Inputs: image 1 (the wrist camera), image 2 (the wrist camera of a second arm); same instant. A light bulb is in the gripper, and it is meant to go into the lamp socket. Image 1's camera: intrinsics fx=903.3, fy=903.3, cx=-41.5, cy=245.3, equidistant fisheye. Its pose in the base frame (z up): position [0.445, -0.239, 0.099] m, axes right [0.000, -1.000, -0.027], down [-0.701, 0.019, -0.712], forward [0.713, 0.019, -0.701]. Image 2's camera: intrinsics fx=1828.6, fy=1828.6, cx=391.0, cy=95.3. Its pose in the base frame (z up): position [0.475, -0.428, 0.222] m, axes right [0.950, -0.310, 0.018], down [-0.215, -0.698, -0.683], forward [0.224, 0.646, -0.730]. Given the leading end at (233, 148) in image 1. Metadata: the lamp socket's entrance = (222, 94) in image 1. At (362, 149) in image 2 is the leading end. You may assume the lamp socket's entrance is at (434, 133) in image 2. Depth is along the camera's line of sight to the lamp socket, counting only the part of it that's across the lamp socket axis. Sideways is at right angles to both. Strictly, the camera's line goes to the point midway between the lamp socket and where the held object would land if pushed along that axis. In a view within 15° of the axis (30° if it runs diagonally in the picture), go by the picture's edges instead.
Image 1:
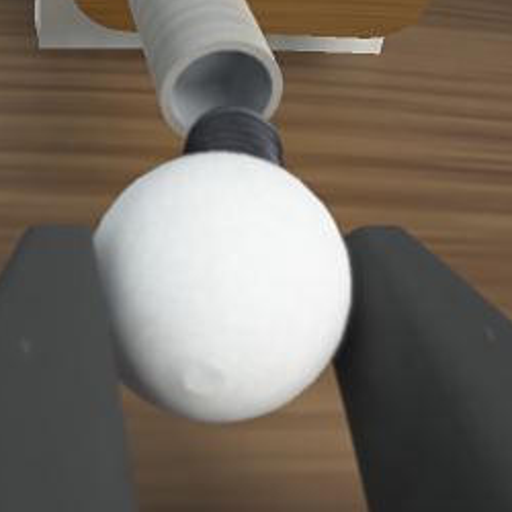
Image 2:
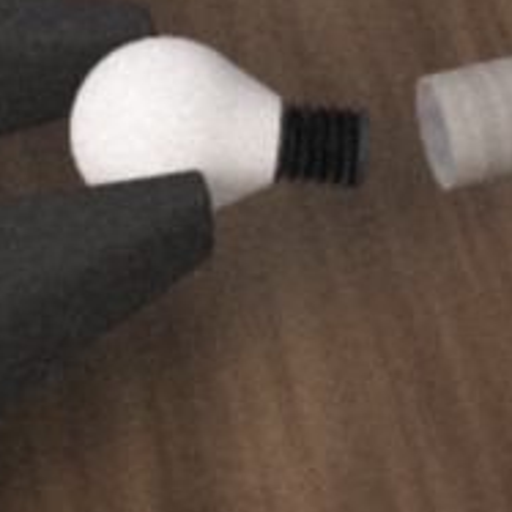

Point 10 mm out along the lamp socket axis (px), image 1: (240, 143)
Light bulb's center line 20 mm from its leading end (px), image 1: (222, 245)
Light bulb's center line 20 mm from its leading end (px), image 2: (216, 135)
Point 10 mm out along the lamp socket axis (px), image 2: (365, 149)
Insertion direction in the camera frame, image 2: [0.95, -0.21, 0.22]
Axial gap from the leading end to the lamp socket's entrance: 10.1 mm
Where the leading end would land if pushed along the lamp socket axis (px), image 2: (432, 132)
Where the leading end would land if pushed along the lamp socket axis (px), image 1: (215, 98)
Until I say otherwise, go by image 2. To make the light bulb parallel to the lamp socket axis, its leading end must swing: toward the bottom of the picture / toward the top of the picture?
Up
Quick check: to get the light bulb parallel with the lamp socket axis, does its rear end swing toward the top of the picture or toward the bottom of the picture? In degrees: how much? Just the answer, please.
Down, 18°
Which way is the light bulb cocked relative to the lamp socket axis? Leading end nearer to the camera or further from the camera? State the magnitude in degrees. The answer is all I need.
Nearer, 6°
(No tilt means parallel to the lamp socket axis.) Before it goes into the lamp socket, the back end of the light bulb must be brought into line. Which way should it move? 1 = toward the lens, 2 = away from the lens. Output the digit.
1
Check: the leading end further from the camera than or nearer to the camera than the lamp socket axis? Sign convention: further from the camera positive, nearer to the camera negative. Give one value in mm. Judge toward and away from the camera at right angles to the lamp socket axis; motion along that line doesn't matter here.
+1.0
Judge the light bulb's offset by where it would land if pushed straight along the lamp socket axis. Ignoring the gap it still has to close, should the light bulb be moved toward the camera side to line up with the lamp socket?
Yes
